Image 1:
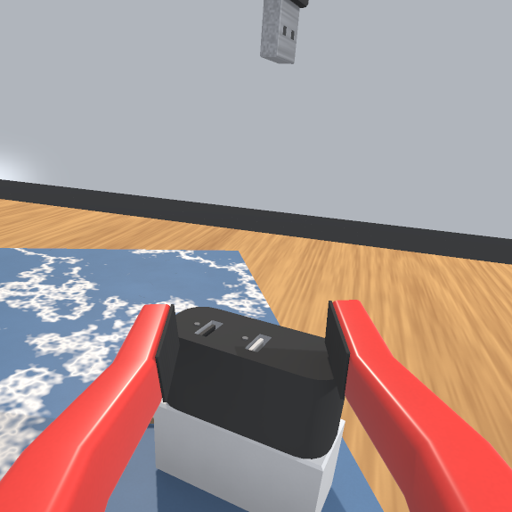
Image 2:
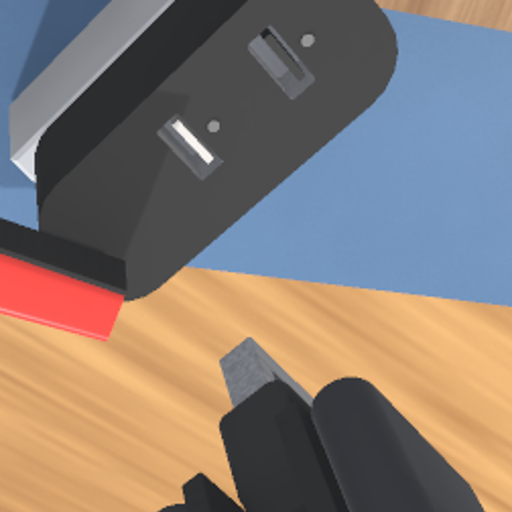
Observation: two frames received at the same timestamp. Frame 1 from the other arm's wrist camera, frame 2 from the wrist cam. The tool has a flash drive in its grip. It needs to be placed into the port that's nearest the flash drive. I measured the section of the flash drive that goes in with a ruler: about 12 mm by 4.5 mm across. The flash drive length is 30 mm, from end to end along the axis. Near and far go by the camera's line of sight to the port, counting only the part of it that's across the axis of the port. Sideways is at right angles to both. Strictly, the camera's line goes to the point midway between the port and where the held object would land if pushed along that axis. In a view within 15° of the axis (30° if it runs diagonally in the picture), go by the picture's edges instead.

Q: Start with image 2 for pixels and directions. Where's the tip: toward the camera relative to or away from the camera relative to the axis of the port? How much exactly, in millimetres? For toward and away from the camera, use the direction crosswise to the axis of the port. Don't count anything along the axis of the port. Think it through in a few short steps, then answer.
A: Image 2: tip at (266, 379), port at (189, 147)
Image 1: tip at (277, 60), port at (258, 342)
Let g be the gap along the axis, d the offset away from image 2's camera, and s the offset to the right in image 2
s ≈ -1.1 mm
In image 2 it looks 26.9 mm out along the axis: 0.37 g + 0.93 d + 0.01 s = 26.9
In image 1 it looks 69.9 mm out along the axis: 0.88 g + 0.35 d + 0.33 s = 69.9
Solving: g = 81.2 mm, d = -3.4 mm
=> toward, 3.4 mm
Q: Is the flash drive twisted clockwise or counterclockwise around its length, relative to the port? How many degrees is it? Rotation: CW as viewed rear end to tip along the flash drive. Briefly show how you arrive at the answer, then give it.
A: Across its tip, its midline runs from (250, 392) to (282, 367)
Matched to the port, that would run from (250, 392) to (282, 367)
So it's rolled about 0°
=> 0°
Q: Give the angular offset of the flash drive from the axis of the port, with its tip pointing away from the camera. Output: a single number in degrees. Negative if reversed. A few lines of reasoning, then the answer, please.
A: If it were straight, the flash drive would be seen about 33° from end-on
It's seen about 33° from end-on
Its rear end leans 33 - 33 = 0°
=> 0
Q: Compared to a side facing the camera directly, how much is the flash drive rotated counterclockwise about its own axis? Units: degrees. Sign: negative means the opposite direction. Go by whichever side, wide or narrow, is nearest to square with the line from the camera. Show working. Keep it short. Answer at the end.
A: Across its tip, its midline runs from (250, 392) to (282, 367)
Square to the camera, that would run from (247, 387) to (286, 372)
So it's rolled about 21° counterclockwise
=> 21
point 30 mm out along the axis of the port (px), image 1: (266, 257)
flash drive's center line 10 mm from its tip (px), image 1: (281, 11)
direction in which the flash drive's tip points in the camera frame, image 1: [-0.06, 0.90, 0.44]
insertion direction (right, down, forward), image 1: [-0.06, 0.90, 0.44]
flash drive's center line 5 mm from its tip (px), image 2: (275, 403)
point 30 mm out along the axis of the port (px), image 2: (216, 218)
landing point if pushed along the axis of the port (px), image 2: (177, 131)
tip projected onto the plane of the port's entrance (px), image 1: (253, 347)
